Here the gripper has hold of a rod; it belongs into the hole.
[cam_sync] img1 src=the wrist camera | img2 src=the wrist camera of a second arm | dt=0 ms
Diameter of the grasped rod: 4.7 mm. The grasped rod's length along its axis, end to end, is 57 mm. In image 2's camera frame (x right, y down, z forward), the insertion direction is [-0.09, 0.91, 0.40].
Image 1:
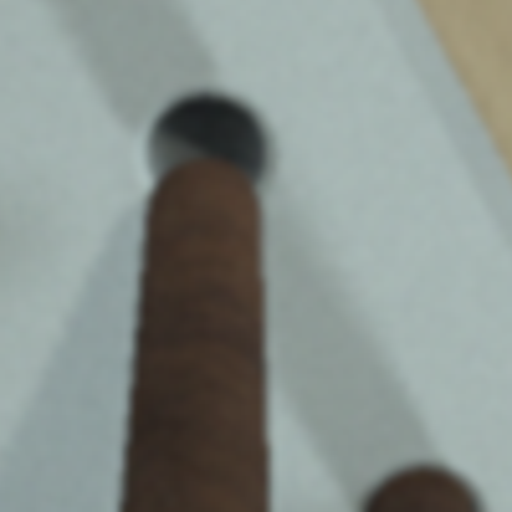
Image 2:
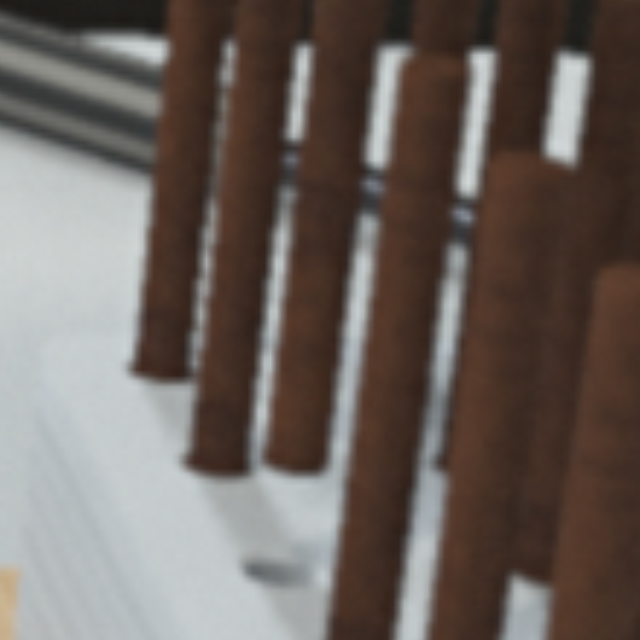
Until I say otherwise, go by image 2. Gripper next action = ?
It's lined up and straight, so slide it straight in.
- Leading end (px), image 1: (203, 215)
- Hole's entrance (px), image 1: (206, 155)
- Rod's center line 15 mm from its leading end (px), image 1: (199, 346)
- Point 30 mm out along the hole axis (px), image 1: (198, 419)
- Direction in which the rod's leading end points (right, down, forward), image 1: [0.01, -0.43, 0.90]
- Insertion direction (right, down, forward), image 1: [0.01, -0.43, 0.90]
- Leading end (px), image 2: (295, 464)
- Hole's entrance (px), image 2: (281, 569)
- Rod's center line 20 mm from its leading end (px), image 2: (329, 184)
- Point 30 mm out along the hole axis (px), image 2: (332, 153)
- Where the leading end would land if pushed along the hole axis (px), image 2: (282, 569)
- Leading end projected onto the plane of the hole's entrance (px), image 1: (205, 158)
